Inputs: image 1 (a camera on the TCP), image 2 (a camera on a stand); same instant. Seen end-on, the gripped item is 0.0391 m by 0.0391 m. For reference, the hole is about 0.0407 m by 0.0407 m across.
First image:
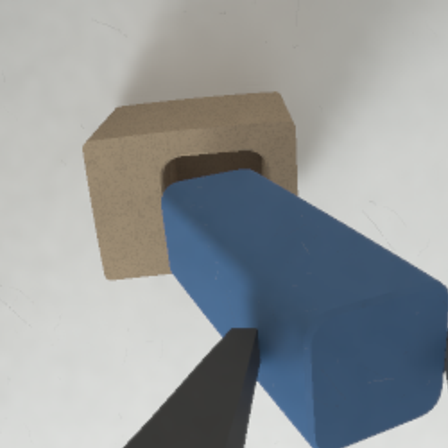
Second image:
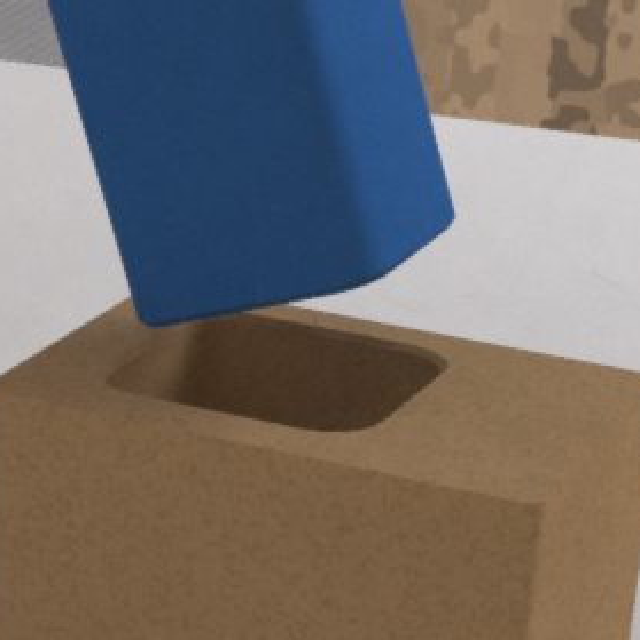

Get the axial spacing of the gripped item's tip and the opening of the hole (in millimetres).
13.4

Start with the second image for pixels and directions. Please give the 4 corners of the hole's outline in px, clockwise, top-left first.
(86, 381), (203, 306), (456, 355), (354, 437)

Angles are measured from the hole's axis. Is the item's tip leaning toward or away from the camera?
It's leaning toward the camera.

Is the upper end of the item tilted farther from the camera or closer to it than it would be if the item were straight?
farther

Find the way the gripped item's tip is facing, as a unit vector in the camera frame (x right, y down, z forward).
[0.28, 0.92, 0.26]

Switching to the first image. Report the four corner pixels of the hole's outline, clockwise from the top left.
(160, 159), (266, 149), (271, 246), (172, 255)

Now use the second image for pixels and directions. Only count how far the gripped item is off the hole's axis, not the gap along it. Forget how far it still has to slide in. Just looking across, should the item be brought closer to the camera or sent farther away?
closer

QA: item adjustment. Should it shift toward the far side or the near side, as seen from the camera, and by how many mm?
Near side, 2.8 mm

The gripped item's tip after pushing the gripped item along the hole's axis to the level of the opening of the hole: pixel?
(292, 363)

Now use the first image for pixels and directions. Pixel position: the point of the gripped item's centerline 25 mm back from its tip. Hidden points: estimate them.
(238, 245)

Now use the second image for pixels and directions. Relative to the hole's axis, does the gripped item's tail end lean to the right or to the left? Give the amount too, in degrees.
19 degrees left

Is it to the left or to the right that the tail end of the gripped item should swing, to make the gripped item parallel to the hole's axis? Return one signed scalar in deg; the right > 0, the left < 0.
19

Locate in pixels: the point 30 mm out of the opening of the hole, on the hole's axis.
(291, 166)

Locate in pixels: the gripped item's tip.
(299, 275)

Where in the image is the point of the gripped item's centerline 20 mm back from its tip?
(263, 140)

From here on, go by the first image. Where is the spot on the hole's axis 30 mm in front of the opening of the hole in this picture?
(216, 231)

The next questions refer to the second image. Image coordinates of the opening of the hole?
(275, 368)

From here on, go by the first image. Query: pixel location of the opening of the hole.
(217, 203)

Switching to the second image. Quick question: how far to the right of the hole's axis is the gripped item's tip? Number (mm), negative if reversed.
2.5

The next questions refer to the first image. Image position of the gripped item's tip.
(214, 224)

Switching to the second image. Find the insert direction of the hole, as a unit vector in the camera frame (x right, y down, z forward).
[-0.03, 0.91, 0.42]

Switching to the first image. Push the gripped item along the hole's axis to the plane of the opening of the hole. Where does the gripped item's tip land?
(214, 212)

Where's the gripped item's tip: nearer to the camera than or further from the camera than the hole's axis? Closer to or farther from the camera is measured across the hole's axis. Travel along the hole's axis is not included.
Further

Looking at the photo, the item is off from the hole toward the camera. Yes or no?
No
